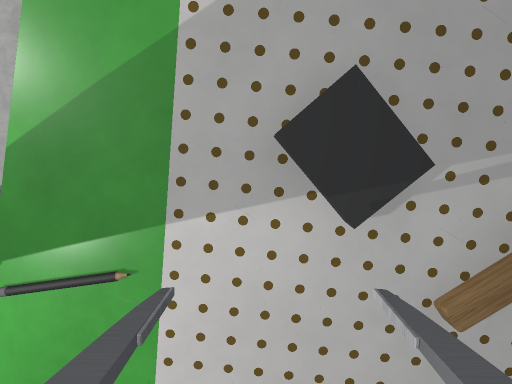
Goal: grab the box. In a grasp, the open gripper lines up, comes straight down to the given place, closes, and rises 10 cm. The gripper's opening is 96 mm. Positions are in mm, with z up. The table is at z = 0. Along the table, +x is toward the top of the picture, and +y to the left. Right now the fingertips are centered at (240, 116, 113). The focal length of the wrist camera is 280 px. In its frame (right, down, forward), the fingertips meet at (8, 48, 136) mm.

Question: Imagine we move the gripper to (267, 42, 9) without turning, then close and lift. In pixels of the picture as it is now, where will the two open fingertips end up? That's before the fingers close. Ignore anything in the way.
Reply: (299, 204) and (416, 204)

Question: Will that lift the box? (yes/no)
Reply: no

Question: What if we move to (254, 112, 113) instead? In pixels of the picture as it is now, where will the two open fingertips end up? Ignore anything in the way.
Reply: (179, 263) and (380, 264)

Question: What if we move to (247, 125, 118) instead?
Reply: (150, 281) and (355, 282)

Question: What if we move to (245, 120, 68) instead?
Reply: (189, 251) and (339, 252)

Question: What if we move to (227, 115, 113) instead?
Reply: (176, 317) and (371, 319)

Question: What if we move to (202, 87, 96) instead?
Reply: (236, 342) and (409, 344)

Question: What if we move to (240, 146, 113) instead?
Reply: (113, 290) and (309, 291)

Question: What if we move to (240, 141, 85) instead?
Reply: (147, 268) and (310, 269)
